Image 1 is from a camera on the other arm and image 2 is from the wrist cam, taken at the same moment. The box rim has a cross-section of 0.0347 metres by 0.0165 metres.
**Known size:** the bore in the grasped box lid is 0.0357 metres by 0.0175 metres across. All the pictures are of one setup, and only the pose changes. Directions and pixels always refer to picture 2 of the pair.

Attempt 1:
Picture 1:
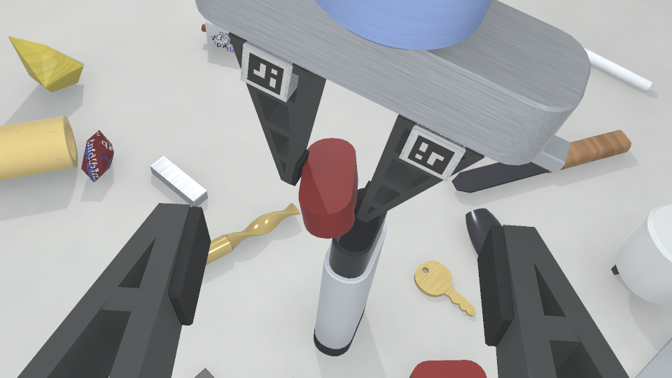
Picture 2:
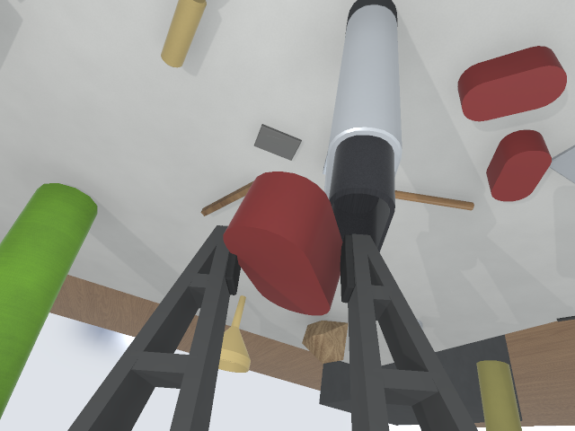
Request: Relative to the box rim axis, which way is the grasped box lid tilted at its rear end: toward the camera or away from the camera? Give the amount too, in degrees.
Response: 0°
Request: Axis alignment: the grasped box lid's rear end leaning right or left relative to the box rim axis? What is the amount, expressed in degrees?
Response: Left, 10°
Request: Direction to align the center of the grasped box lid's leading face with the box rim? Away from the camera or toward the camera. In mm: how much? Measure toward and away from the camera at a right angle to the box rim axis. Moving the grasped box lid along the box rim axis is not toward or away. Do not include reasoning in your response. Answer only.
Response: Away, 2.9 mm

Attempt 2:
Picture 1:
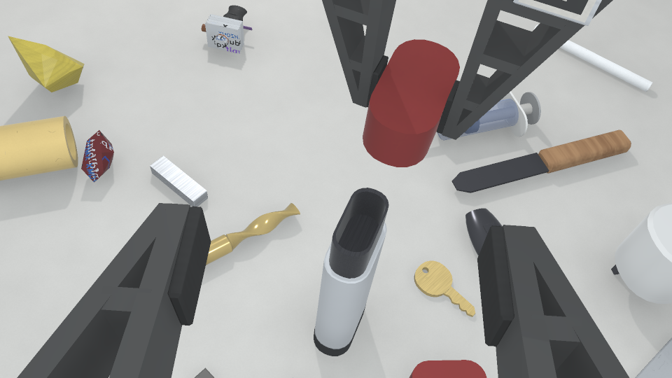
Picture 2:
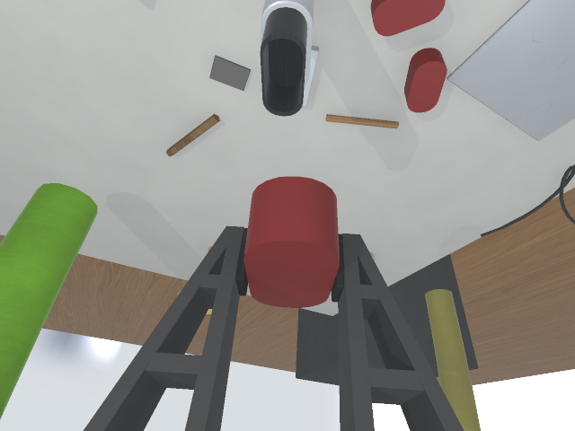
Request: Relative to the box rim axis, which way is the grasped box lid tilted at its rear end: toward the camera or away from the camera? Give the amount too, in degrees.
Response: Away, 2°
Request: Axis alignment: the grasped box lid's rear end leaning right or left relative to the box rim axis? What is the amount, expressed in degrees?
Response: Right, 1°
